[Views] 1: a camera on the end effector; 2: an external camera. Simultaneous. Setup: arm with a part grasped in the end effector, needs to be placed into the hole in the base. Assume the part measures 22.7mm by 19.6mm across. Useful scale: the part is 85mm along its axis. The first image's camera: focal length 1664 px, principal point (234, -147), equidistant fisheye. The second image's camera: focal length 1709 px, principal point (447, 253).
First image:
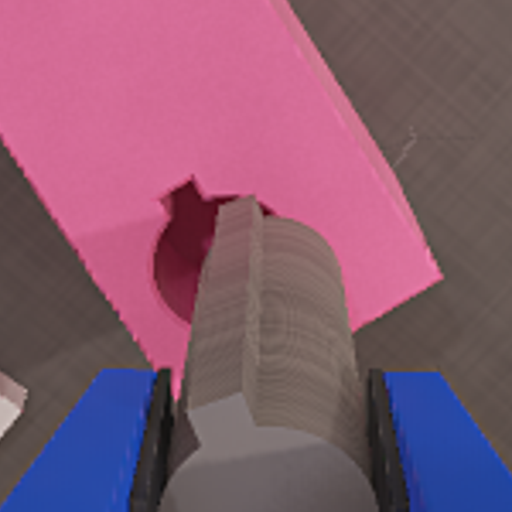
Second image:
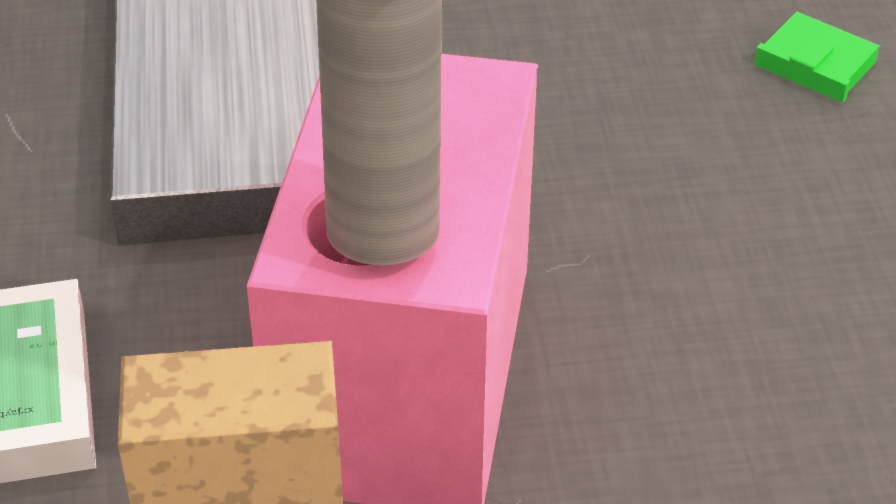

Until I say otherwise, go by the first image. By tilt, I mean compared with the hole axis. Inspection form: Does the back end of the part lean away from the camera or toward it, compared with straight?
The back end leans 4° toward the camera.
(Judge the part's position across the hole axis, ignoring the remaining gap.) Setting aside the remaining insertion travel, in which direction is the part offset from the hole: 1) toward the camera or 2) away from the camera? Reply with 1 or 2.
2
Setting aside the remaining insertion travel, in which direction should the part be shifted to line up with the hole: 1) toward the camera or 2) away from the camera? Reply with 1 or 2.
1
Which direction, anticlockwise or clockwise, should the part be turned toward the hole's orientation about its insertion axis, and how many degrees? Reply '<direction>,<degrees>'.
anticlockwise,10
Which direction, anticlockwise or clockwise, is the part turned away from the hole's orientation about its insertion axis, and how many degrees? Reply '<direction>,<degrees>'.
clockwise,10
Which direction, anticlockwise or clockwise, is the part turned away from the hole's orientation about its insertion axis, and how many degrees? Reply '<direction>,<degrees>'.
clockwise,10
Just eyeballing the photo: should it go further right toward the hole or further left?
It should go further left.
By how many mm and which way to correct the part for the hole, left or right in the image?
6.1 mm left
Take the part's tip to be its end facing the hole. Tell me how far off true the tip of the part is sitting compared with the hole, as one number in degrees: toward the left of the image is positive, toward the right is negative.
-2°
